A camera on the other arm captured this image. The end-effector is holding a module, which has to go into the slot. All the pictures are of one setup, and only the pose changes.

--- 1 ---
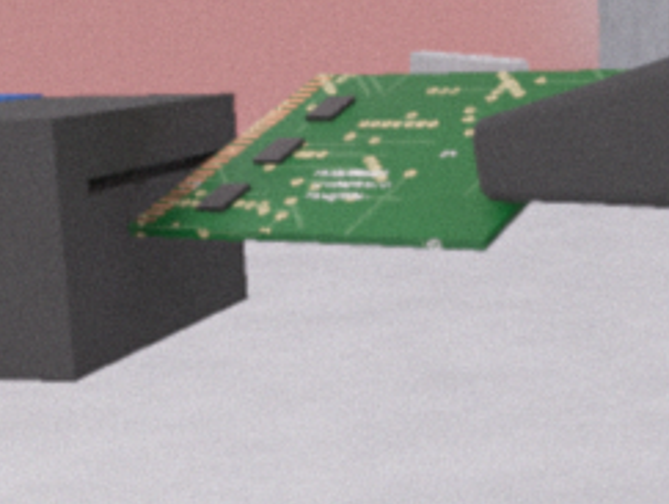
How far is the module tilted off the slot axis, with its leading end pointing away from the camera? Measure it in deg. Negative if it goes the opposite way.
20

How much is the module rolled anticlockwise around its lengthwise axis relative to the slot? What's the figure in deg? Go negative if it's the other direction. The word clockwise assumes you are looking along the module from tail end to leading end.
23

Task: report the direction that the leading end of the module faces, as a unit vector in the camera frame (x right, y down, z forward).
[-0.86, -0.08, 0.51]

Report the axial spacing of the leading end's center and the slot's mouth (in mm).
8.5 mm

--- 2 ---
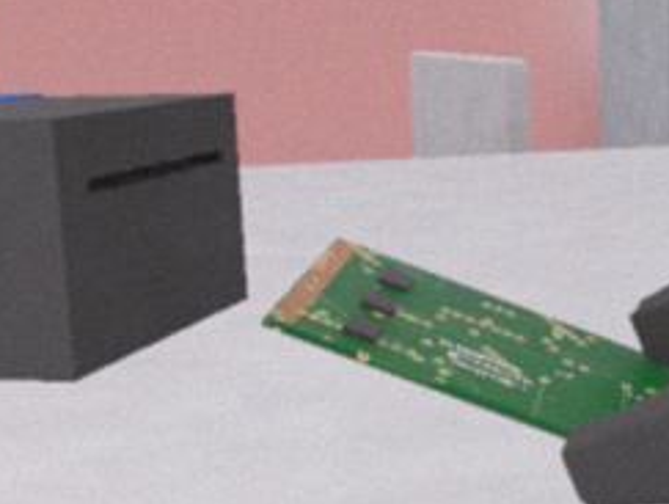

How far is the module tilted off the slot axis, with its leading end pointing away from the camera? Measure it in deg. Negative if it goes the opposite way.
-10

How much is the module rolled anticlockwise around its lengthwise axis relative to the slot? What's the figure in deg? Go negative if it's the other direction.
4

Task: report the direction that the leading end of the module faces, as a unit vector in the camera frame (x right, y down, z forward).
[-0.94, -0.35, -0.03]

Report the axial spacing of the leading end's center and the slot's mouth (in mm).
21.5 mm

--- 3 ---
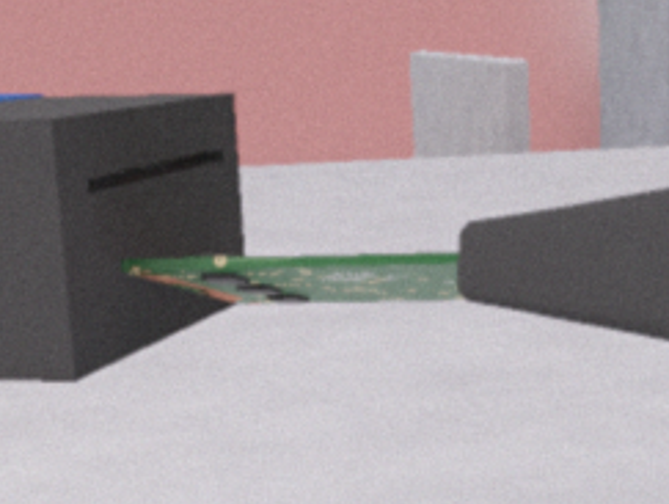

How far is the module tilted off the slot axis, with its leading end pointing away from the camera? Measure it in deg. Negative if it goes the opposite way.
-1

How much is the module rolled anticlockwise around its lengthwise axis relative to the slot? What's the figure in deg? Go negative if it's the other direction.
-15

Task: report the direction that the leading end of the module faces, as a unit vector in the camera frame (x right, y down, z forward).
[-0.99, 0.01, 0.16]

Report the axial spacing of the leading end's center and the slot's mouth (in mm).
1.9 mm

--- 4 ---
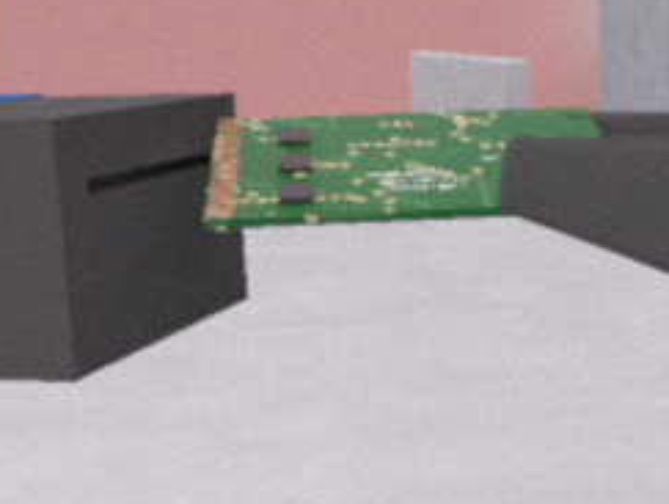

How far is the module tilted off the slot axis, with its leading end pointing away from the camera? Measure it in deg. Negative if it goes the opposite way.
-19

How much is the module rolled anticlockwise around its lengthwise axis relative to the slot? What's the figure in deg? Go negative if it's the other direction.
13

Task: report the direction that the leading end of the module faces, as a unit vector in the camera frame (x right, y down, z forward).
[-0.99, 0.06, -0.14]

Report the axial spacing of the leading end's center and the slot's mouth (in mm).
7.8 mm

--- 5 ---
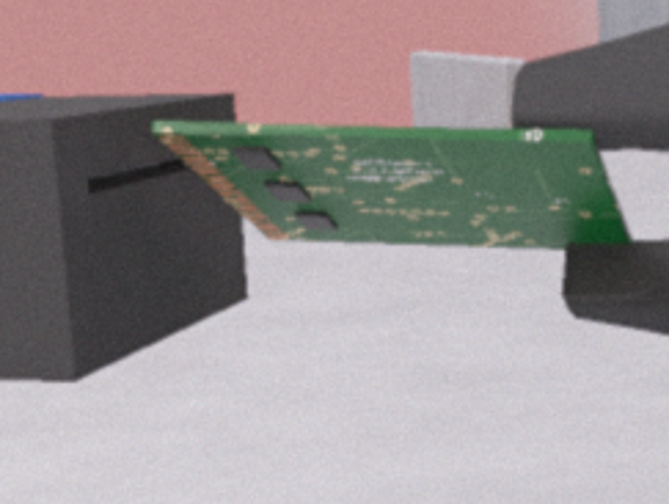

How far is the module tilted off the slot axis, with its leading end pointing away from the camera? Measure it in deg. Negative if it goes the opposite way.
0

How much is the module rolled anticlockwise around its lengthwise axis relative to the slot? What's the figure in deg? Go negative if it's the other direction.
-25

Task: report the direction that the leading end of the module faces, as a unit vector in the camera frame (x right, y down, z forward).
[-0.98, -0.05, 0.17]

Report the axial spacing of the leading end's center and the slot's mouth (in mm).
7.9 mm
